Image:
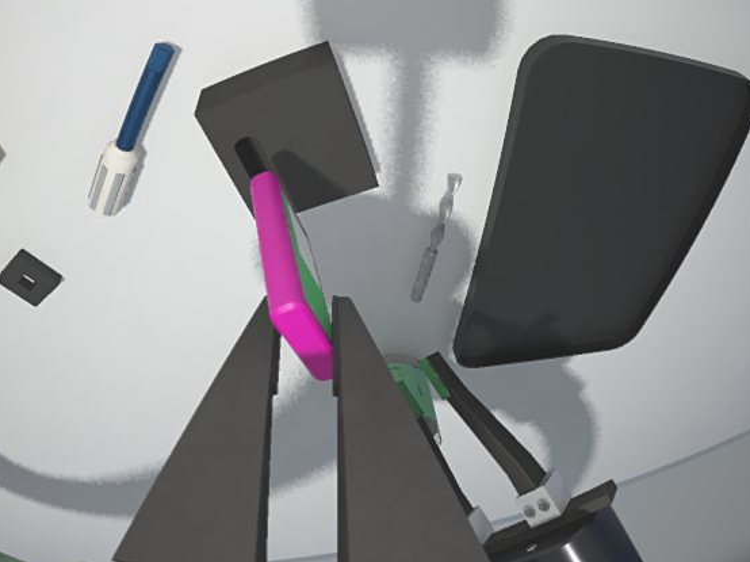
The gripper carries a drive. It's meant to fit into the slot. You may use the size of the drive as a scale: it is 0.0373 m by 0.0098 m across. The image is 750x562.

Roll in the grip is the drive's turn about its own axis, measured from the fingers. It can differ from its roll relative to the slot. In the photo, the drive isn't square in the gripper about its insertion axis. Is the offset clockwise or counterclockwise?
Counterclockwise

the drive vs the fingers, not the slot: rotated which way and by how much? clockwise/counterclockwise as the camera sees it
counterclockwise, 23°

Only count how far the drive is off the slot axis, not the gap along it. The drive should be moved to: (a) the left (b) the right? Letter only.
a

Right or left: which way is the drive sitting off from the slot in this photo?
right

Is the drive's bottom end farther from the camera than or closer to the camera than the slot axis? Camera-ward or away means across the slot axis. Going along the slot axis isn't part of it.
Closer

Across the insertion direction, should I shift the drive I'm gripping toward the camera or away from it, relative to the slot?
I should shift it away from the camera.

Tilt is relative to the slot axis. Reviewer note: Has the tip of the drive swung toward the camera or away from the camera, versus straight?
The tip has swung 2° away from the camera.

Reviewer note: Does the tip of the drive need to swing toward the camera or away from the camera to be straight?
The tip needs to swing 2° toward the camera.

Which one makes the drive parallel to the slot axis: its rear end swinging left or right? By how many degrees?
6° left

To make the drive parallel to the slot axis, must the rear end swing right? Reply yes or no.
No

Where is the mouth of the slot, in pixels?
[261, 174]

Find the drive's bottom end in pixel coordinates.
[280, 210]

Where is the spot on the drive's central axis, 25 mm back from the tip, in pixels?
[289, 254]

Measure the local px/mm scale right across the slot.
2.4

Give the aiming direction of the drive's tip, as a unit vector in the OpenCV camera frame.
[-0.19, -0.73, 0.66]

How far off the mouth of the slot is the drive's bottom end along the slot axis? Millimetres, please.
32 mm

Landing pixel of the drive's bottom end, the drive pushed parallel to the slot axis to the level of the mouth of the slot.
[278, 165]
